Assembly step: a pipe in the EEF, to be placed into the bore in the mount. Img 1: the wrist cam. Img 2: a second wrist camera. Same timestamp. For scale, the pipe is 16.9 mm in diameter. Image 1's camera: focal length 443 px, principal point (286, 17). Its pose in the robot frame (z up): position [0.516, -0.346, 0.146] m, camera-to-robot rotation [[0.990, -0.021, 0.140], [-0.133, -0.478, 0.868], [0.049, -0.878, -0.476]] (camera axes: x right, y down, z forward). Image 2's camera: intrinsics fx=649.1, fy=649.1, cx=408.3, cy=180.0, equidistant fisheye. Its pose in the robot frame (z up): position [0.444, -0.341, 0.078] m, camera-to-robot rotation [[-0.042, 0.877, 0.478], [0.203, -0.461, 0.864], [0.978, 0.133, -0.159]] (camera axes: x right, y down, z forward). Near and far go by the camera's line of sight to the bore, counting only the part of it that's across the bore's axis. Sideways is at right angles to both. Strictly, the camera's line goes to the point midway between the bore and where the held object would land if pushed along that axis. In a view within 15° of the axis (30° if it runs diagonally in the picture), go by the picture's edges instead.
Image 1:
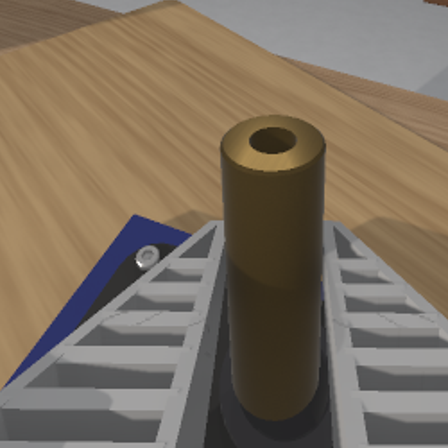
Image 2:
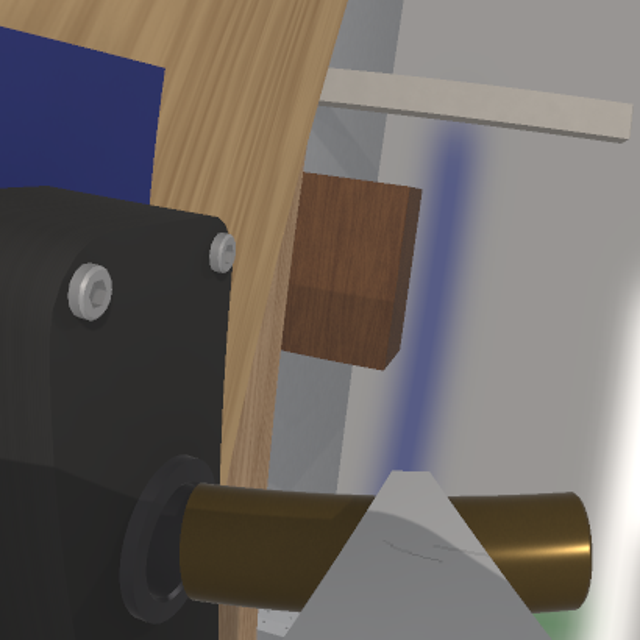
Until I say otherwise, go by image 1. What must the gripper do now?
Tilt the pipe's rear end 4° right and 11° closer to the camera, pivoting on its leading end. Move the pipe 2 mm right. Then slide it straight in.
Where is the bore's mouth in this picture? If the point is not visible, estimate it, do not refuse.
(284, 379)
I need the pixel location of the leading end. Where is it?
(275, 370)
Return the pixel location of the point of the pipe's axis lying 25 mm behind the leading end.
(274, 268)
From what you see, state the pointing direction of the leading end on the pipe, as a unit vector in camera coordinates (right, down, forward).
[0.00, 0.96, 0.30]
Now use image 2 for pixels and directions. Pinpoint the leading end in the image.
(199, 541)
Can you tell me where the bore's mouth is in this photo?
(178, 542)
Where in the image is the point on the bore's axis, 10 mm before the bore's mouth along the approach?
(244, 563)
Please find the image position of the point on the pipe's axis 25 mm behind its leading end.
(382, 556)
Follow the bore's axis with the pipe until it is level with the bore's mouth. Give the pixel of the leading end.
(176, 534)
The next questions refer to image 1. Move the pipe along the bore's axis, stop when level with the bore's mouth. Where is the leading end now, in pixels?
(274, 378)
